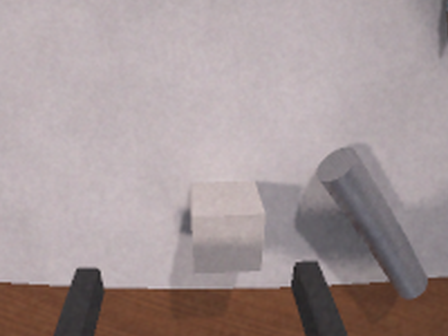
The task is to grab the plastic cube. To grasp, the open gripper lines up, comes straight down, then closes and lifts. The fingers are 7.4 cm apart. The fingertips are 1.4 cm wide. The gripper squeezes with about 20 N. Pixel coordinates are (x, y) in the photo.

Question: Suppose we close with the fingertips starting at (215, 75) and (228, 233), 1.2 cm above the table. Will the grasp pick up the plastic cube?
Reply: No.
